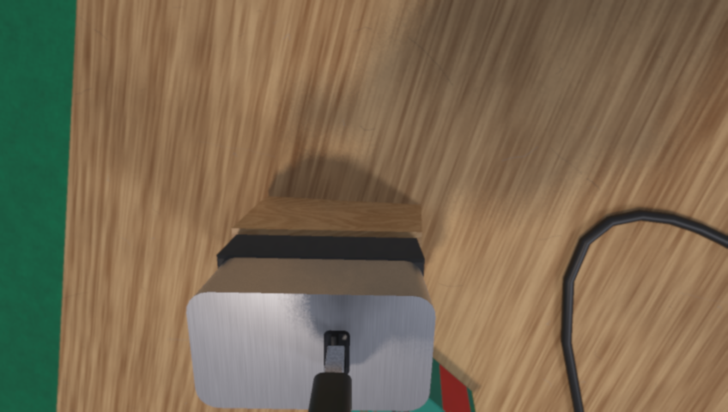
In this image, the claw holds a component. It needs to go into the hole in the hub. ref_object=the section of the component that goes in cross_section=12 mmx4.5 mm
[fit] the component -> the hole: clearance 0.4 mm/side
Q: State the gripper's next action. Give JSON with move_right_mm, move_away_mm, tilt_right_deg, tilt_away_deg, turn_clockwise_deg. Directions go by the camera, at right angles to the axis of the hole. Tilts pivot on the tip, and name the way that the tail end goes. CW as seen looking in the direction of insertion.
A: {"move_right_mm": -0.1, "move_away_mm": 0.2, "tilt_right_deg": 0, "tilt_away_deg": 0, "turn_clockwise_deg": 0}
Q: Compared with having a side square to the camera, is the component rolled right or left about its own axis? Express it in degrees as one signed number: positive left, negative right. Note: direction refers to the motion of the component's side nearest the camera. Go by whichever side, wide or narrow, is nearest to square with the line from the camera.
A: 5
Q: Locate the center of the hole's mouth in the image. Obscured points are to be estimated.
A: (336, 353)
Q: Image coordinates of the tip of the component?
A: (336, 364)
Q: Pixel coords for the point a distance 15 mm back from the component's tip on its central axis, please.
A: (331, 407)
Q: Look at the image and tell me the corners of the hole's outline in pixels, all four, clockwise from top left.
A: (327, 333), (346, 333), (345, 372), (327, 372)
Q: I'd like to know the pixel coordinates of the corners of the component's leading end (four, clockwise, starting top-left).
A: (327, 345), (344, 345), (344, 383), (327, 382)
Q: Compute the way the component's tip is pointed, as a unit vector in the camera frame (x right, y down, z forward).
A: [-0.01, -0.26, 0.96]
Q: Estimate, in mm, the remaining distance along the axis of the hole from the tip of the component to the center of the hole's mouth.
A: 4.9 mm
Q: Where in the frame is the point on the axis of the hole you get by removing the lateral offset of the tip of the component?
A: (335, 364)
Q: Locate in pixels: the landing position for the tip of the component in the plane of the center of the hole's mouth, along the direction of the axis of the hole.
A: (337, 352)
